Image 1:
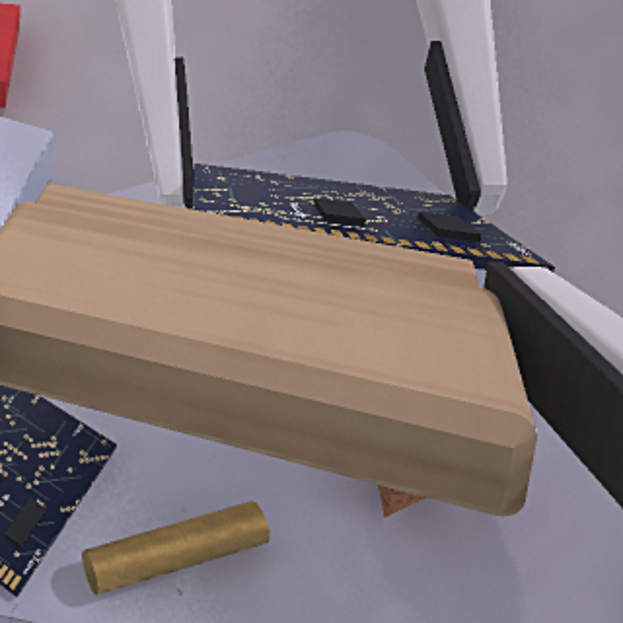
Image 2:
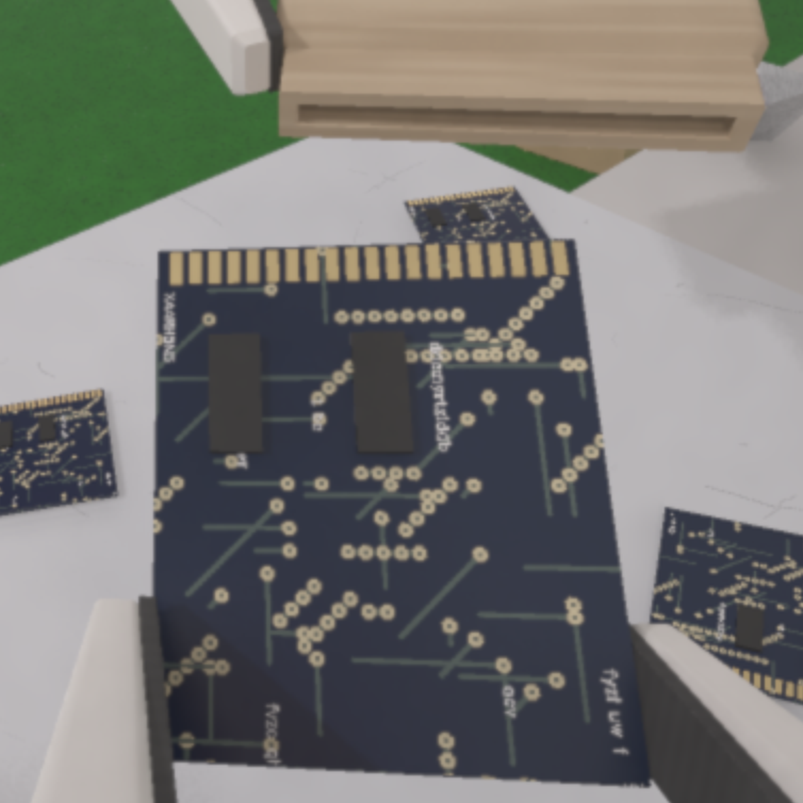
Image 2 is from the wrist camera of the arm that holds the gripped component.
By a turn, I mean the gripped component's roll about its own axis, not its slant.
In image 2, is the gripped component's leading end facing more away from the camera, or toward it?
away
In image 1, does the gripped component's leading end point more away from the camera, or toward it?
toward
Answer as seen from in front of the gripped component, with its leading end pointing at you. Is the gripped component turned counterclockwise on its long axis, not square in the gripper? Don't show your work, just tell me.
no
